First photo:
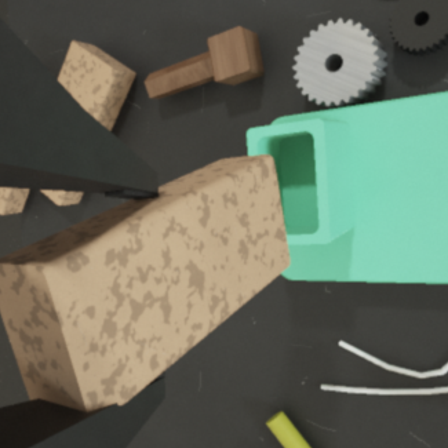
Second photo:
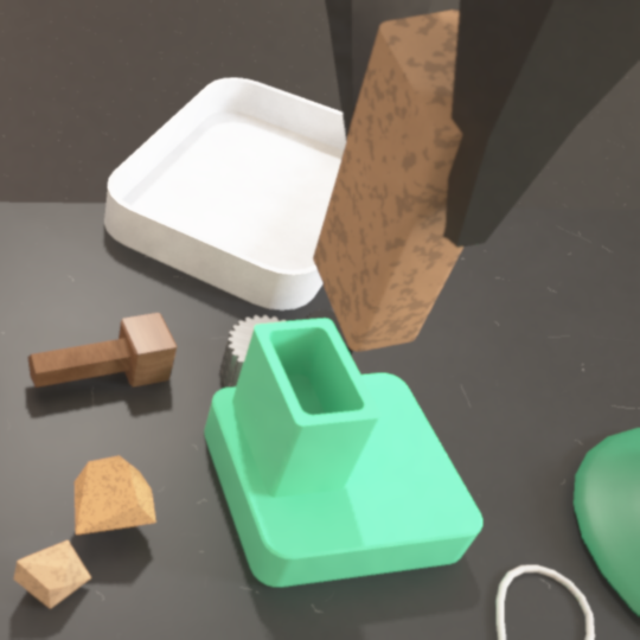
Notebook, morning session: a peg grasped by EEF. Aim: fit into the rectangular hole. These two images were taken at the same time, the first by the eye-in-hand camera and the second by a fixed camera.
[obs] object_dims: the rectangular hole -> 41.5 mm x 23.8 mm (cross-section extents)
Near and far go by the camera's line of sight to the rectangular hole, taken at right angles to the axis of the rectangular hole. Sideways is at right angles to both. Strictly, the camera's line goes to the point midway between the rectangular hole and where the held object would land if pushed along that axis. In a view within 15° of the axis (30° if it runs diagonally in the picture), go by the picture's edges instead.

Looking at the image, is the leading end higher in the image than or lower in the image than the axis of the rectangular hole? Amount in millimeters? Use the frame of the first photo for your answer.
Lower, 7.1 mm
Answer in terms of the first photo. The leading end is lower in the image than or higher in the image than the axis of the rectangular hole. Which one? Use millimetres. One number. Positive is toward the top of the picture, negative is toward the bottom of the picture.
-7.1
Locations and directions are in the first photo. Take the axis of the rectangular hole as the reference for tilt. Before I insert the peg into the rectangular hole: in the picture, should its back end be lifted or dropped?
Lifted
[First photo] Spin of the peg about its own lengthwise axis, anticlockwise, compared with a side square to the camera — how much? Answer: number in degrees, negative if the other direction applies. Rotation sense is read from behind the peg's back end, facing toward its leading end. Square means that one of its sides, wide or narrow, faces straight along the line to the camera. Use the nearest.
-26
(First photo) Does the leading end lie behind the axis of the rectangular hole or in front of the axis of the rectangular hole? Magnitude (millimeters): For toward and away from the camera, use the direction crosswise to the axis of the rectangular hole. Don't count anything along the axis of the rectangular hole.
In front, 0.8 mm
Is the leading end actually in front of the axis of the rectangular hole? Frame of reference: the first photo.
Yes
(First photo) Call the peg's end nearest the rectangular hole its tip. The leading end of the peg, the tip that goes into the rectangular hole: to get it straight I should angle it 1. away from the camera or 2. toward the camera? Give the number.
1
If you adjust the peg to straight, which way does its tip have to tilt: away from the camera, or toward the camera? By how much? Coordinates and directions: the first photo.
Away from the camera, 11 degrees
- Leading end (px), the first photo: [253, 213]
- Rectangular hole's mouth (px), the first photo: [287, 185]
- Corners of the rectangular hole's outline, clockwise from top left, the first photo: [256, 137], [313, 129], [319, 234], [263, 235]
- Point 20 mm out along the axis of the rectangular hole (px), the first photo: [270, 188]
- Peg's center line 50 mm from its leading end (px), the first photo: [163, 269]
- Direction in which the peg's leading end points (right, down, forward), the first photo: [0.64, -0.36, 0.68]
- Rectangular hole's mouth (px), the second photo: [314, 368]
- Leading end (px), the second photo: [362, 295]
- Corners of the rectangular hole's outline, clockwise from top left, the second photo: [266, 331], [324, 326], [367, 409], [304, 416]
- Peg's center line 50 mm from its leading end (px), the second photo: [402, 195]
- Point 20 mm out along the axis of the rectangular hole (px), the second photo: [329, 331]
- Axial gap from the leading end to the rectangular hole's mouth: 43.6 mm
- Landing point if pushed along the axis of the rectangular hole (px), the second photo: [327, 382]
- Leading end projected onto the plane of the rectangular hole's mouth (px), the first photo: [293, 201]
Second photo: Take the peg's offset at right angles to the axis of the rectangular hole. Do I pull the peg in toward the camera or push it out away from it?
Push it out away from the camera, 4.2 mm.
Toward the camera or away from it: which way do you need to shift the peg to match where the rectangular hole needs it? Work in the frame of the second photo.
Away
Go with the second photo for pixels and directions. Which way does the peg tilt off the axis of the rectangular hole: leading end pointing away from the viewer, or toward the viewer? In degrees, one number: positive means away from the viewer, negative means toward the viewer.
14
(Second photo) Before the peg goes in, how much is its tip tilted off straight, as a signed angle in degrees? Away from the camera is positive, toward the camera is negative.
+14°
